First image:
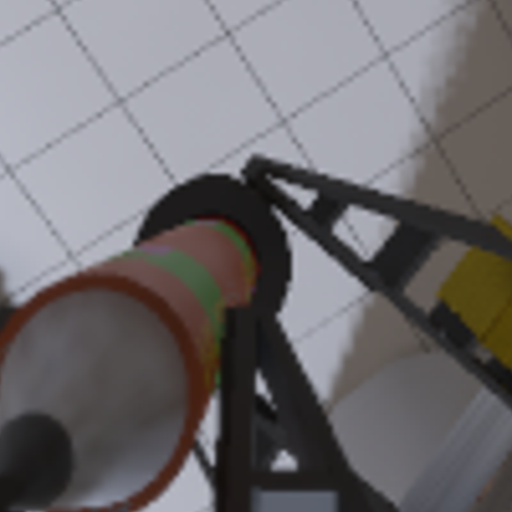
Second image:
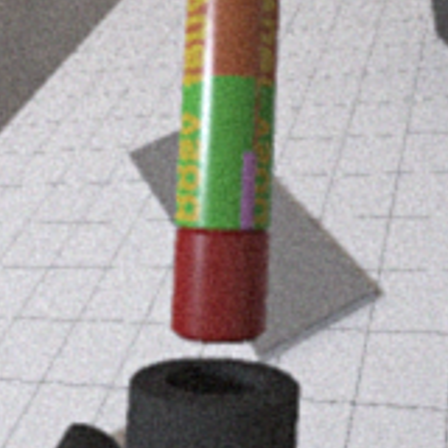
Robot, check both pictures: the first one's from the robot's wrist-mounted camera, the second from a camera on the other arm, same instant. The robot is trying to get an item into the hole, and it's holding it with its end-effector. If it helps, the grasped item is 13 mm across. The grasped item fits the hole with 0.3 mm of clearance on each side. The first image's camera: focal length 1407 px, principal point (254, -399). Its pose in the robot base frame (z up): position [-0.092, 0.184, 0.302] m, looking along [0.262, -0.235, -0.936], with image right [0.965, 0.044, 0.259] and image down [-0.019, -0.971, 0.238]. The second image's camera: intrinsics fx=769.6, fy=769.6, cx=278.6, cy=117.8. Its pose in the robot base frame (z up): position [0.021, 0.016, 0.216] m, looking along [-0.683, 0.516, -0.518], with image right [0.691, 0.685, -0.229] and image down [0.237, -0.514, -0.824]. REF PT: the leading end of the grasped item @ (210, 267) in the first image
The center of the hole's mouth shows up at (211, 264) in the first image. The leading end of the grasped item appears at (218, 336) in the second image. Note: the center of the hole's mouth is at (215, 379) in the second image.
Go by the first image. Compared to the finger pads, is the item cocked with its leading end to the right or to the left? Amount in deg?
0°
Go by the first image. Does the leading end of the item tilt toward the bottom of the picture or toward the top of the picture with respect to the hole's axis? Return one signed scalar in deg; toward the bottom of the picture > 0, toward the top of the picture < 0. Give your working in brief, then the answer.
Leading end at (210, 267)
50 mm back along its center line: (183, 297)
If it were straight, that would be at (203, 303)
The difference has a component of 6.0 px toward the top of the picture
At about 10.57 px/mm, that's 6.0 / 10.57 = 0.6 mm
Its tail end leans asin(0.6 / 50) = 1° that way, so its leading end points toward the bottom of the picture
Final answer: 1
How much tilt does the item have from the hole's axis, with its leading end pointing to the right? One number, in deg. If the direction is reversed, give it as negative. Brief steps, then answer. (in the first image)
Leading end at (210, 267)
50 mm back along its center line: (183, 297)
If it were straight, that would be at (203, 303)
The difference has a component of 20.1 px to the left
At about 9.5 px/mm, that's 20.1 / 9.5 = 2.1 mm
Its tail end leans asin(2.1 / 50) = 2° that way, so its leading end points to the right
Final answer: 2
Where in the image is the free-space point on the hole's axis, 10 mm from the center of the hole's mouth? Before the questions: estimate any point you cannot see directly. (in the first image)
(210, 270)
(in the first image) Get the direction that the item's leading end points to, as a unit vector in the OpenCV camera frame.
[0.03, 0.38, 0.93]
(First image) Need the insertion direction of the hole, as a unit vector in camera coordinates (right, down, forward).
[-0.01, 0.37, 0.93]
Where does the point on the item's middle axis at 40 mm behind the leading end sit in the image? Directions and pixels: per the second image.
(231, 42)
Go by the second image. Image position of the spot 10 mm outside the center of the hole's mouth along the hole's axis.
(220, 304)
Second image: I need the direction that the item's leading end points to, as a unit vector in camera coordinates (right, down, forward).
[-0.04, 1.00, -0.08]
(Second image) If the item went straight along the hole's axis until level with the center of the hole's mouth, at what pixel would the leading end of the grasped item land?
(215, 379)
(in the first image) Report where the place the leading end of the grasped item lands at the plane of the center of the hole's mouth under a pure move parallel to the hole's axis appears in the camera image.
(211, 264)
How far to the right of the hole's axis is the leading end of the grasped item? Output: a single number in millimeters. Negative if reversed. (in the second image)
0.0
